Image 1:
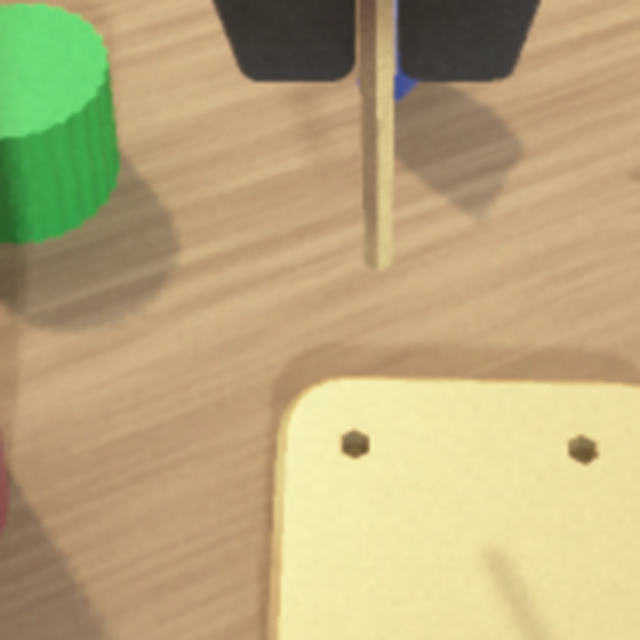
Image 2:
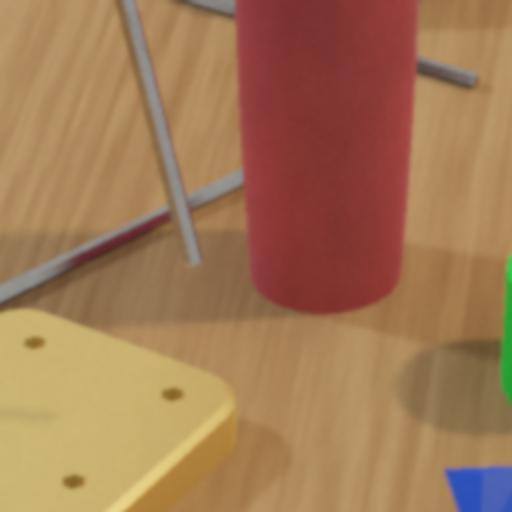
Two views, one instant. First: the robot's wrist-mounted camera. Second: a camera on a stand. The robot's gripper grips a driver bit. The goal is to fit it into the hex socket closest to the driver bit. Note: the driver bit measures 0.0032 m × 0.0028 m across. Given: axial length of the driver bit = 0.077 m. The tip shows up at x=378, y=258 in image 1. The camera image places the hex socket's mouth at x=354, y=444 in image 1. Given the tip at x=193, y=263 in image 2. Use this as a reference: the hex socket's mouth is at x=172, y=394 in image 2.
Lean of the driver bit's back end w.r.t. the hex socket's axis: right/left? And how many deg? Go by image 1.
Left, 2°
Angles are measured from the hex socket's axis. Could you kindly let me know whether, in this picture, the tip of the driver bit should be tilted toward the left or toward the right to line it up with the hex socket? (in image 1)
The tip should be tilted toward the left.
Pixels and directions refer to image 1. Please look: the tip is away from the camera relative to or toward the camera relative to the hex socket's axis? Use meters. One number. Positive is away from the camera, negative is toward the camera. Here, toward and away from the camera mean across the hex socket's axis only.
0.006
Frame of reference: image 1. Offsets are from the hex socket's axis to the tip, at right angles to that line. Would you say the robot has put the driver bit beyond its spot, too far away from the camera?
Yes
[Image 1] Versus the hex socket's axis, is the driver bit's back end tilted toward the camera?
Yes
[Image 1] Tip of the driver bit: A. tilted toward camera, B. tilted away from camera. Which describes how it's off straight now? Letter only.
B
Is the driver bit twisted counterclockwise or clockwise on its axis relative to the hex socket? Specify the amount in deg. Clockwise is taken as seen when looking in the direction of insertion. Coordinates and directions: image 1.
Can't tell exactly from this view: probably between 7° clockwise and 24° counterclockwise. I'd look again from closer, or from another side.
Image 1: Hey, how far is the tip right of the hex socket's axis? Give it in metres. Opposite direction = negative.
0.001
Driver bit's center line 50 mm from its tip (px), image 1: x=376, y=20
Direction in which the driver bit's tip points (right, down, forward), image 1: [0.02, 0.54, 0.84]
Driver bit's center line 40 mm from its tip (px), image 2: x=128, y=12
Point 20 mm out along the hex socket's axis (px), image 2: x=168, y=288
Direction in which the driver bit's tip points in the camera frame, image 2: [0.26, 0.86, 0.43]
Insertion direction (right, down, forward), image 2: [0.06, 0.77, 0.64]
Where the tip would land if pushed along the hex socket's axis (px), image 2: x=197, y=410
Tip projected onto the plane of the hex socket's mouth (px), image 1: x=366, y=400
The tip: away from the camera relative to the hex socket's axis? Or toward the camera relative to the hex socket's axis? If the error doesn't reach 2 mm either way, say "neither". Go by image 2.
Toward
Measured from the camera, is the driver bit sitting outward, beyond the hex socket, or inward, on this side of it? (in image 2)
Inward
